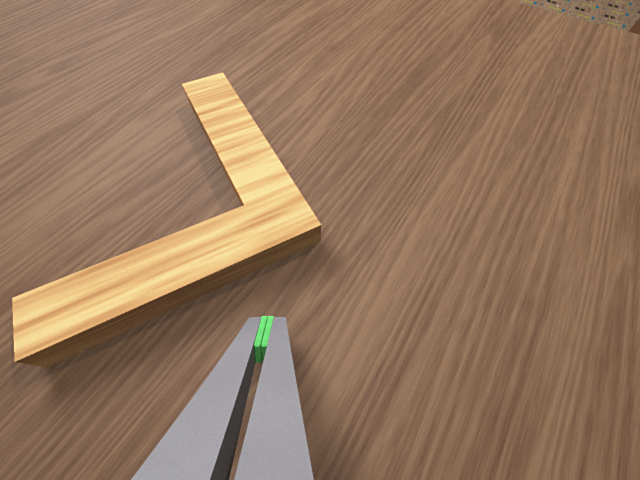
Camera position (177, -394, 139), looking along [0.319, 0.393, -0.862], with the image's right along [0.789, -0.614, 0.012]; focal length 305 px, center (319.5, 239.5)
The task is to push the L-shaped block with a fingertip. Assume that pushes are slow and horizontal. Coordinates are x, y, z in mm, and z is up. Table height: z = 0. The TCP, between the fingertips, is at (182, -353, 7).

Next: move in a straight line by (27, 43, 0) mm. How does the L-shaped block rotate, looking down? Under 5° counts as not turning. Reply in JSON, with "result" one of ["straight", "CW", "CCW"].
{"result": "CCW"}

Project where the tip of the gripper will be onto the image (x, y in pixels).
(267, 225)

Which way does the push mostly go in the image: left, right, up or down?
up

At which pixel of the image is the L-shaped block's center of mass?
(211, 198)

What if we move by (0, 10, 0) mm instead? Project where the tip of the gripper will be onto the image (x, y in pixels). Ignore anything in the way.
(255, 305)
